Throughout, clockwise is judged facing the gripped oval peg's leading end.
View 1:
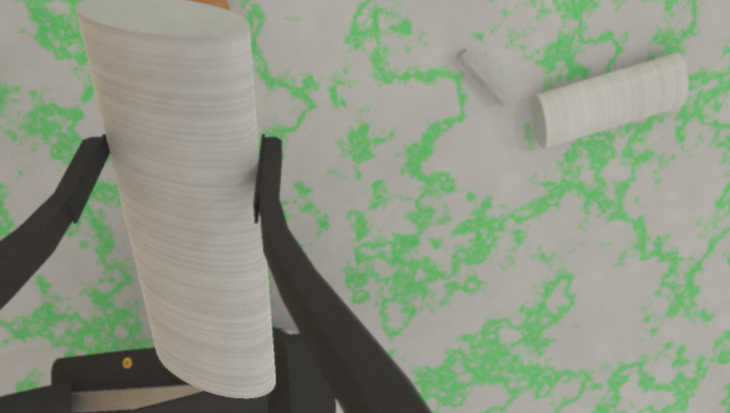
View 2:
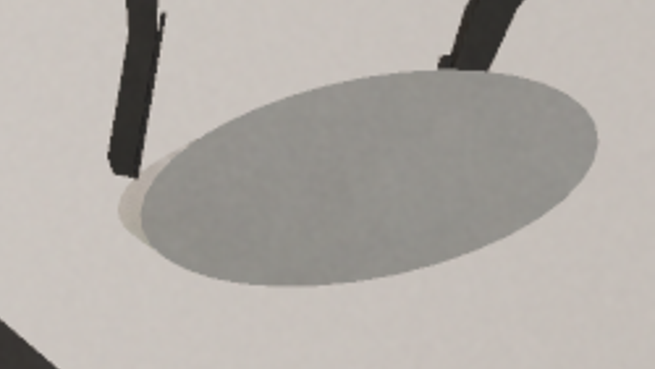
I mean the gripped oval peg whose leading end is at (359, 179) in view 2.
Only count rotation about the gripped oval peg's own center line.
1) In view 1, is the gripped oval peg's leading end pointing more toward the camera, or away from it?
away
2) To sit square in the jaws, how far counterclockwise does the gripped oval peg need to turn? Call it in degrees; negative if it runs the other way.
-26
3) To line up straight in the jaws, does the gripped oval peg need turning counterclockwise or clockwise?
clockwise
